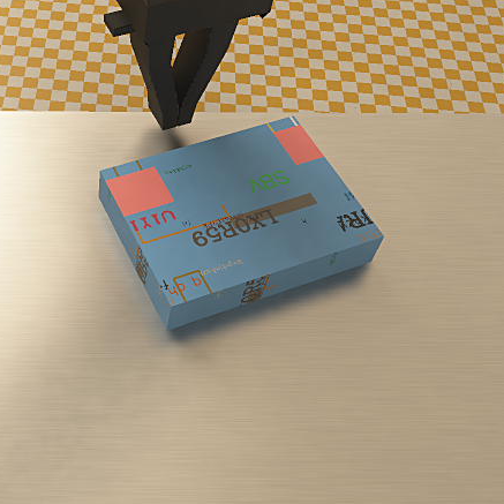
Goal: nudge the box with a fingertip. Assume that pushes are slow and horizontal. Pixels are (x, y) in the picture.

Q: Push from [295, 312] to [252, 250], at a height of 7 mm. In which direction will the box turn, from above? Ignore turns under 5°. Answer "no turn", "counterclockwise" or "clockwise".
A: no turn

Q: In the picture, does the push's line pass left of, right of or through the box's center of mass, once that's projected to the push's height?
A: Through it

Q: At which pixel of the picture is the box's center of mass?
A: [234, 215]

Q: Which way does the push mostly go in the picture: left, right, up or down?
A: up
